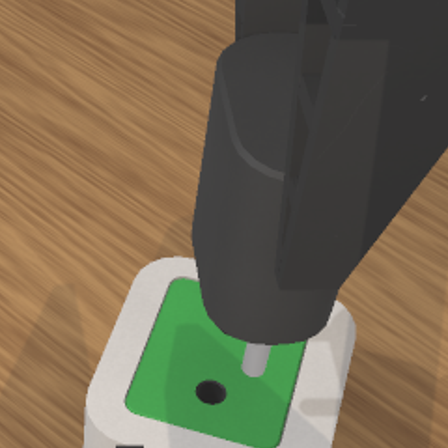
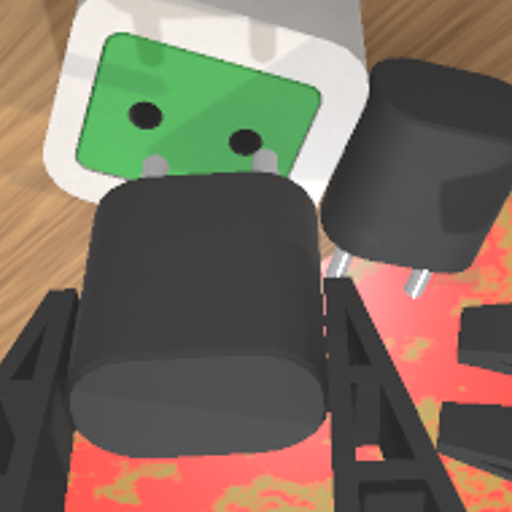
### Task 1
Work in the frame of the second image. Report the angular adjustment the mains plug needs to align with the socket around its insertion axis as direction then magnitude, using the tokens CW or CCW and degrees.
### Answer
CW 22.1
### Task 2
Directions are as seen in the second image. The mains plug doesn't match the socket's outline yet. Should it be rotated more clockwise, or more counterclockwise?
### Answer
It should be rotated more clockwise.
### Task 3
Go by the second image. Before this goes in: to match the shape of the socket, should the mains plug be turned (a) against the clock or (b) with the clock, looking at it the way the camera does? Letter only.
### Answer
b
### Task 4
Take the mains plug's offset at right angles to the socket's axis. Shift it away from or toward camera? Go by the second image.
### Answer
Away
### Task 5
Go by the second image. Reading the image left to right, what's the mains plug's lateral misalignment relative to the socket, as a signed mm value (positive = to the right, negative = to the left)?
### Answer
+3 mm
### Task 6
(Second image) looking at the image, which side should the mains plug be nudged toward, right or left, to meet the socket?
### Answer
left
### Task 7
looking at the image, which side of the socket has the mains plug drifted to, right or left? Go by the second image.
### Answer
right
